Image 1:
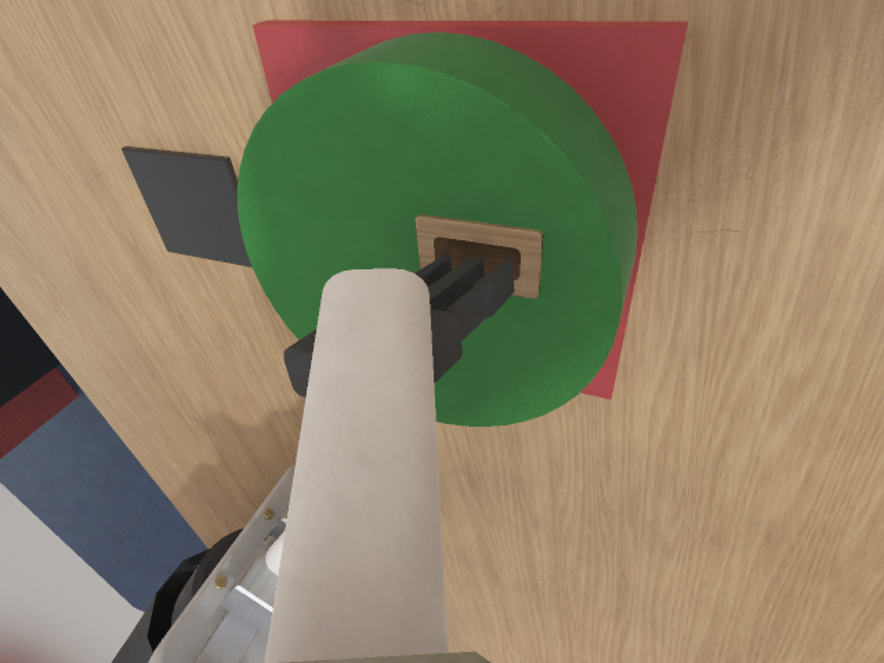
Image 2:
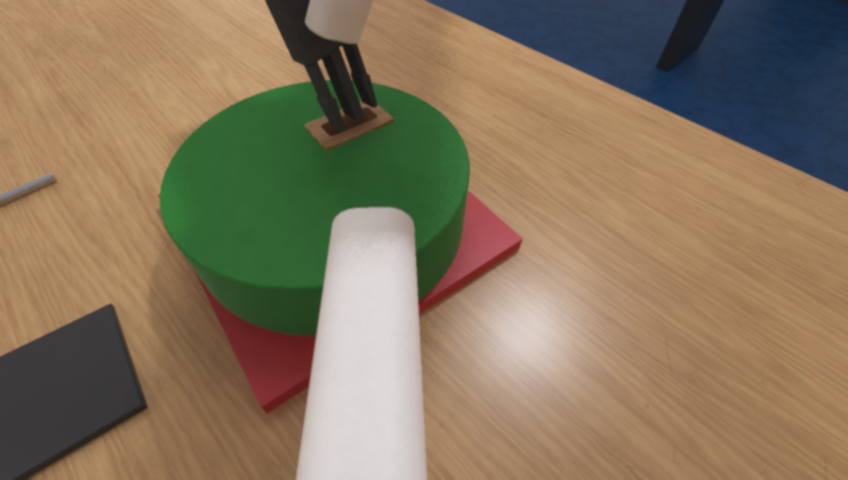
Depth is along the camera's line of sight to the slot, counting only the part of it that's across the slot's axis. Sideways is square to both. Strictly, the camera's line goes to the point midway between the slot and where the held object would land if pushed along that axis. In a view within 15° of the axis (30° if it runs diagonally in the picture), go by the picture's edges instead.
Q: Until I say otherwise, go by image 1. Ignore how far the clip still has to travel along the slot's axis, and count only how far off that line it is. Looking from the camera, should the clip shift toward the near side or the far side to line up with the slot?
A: Near side
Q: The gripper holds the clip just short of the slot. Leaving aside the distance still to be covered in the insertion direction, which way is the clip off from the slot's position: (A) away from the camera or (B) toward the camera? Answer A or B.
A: A
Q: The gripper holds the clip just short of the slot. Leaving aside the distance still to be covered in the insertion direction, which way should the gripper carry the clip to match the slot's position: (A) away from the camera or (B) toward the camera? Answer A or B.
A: B
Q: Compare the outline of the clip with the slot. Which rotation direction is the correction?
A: Clockwise
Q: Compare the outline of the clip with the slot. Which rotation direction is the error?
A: Counterclockwise
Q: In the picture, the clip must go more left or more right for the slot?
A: More left
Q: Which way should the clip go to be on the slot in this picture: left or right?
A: left
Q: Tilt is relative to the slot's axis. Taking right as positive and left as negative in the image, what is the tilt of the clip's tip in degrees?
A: 12°
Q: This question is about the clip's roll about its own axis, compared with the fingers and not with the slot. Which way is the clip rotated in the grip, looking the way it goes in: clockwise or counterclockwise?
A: counterclockwise
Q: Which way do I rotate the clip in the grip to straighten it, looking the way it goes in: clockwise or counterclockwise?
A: clockwise
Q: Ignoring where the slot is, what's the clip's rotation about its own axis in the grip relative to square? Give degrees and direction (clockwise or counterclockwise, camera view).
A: 16° counterclockwise
